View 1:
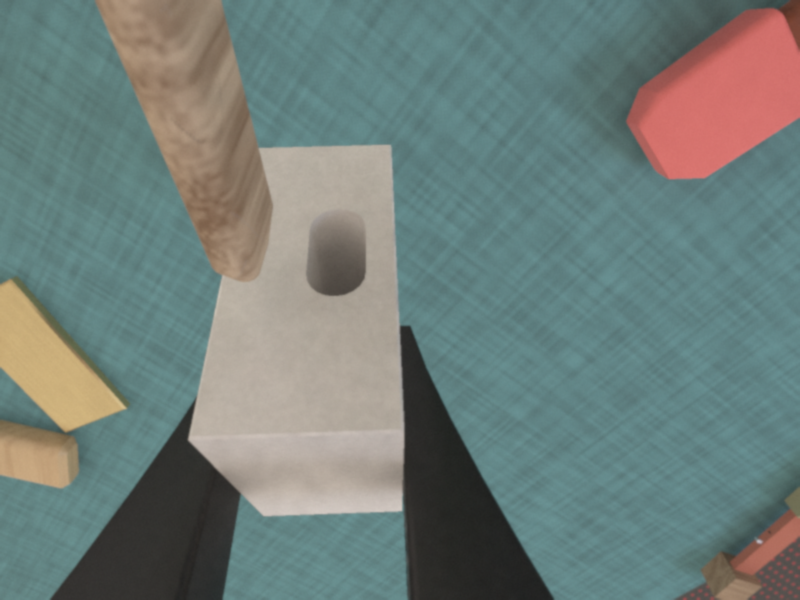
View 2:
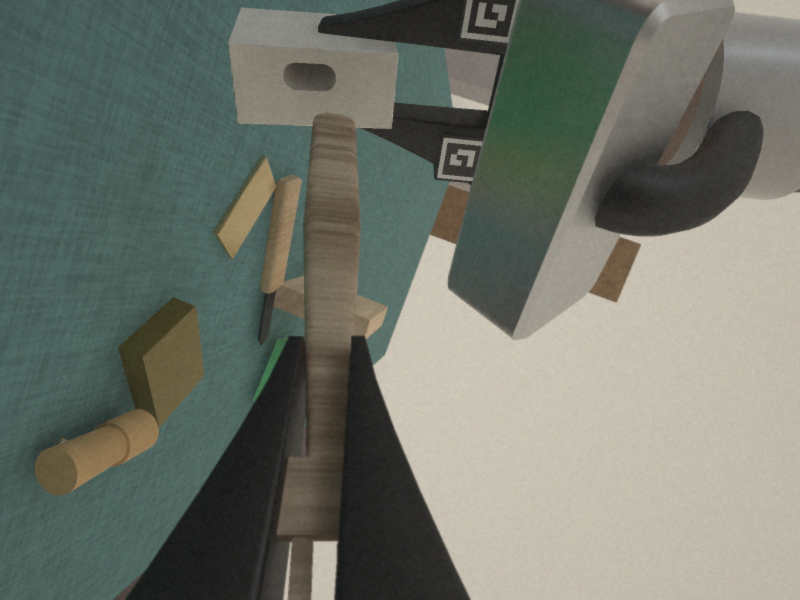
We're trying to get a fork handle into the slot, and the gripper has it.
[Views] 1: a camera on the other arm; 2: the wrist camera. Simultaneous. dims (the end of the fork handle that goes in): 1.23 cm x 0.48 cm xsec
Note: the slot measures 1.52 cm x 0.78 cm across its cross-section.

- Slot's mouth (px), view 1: (336, 249)
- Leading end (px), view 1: (251, 257)
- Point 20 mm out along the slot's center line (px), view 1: (317, 120)
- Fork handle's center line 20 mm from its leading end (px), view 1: (196, 93)
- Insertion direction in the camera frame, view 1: [0.01, 0.57, 0.82]
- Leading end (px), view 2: (334, 118)
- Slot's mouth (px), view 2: (309, 77)
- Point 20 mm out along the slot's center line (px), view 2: (309, 105)
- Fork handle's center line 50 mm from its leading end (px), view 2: (332, 213)
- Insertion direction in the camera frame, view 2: [-0.12, -0.69, 0.72]
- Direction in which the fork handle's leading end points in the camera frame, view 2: [-0.08, -0.68, 0.73]
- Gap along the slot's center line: 7.2 mm
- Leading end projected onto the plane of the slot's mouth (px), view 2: (333, 108)
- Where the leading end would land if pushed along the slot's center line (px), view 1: (265, 294)
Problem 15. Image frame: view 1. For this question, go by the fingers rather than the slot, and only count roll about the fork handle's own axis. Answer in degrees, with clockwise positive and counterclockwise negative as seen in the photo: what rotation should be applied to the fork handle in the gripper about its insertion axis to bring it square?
-10.8°
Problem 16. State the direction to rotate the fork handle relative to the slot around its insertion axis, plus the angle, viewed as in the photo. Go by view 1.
counterclockwise, 5.2°
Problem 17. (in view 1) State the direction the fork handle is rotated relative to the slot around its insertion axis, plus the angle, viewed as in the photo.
clockwise, 5.2°
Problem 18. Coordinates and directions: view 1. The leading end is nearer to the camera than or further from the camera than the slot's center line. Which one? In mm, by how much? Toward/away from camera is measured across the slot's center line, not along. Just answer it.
Nearer, 4.5 mm
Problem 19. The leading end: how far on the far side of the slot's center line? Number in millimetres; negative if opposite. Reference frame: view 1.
-4.5
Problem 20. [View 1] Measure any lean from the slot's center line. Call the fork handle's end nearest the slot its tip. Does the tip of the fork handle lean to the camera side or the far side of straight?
It leans to the camera side, by 2.3°.
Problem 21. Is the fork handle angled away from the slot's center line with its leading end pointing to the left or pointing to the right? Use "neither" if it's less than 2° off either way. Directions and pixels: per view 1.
neither
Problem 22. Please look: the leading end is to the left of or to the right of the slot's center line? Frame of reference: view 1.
Left
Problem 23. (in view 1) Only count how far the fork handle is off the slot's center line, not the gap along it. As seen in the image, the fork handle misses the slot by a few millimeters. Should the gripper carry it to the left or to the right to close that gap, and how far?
To the right, 10.3 mm
